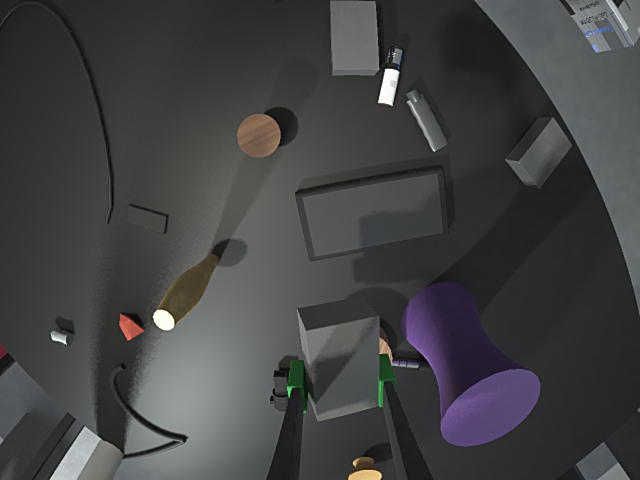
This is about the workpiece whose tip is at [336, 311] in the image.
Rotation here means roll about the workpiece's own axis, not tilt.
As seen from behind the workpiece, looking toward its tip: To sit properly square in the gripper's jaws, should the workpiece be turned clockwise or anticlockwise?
anticlockwise
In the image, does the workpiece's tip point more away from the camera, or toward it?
toward
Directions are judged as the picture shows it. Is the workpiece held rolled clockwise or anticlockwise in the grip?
anticlockwise
